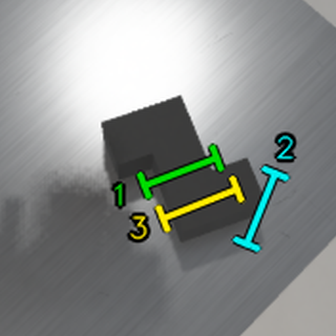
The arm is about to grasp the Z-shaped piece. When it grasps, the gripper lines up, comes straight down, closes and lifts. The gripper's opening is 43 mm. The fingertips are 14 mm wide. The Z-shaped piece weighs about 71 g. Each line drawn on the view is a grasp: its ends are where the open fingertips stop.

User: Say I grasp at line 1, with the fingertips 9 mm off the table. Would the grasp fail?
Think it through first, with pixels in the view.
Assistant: Open fingertips: [144, 185] and [216, 158]
Way in: clear.
The fingers overlap it by 18 mm from their tips.
Width at the pads: 25 mm
Once gripped, the pads press on it head-on.
Weight: about 71 g
Center of mass: [180, 169], 1 mm horizontally from the middle of where it's gripped
The pads can hold that.
Answer: No
